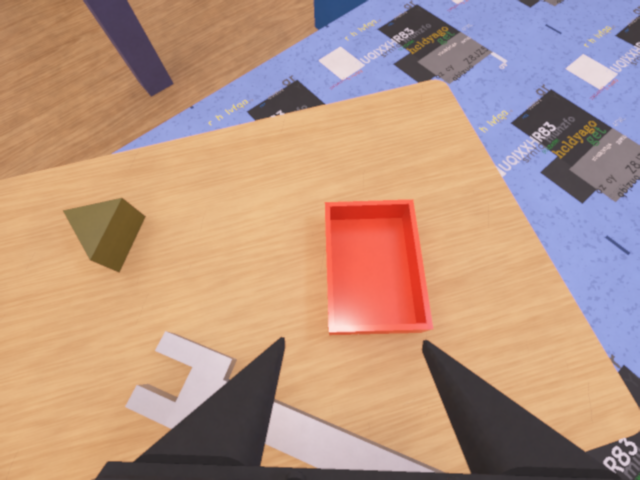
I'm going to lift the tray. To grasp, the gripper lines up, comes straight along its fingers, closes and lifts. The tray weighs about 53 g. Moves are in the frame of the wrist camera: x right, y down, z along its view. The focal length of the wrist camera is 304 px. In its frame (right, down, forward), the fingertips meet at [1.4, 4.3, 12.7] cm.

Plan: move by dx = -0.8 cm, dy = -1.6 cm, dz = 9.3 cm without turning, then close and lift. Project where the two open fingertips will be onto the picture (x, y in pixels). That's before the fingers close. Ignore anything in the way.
[289, 277] and [368, 278]

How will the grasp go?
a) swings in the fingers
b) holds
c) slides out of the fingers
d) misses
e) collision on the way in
d
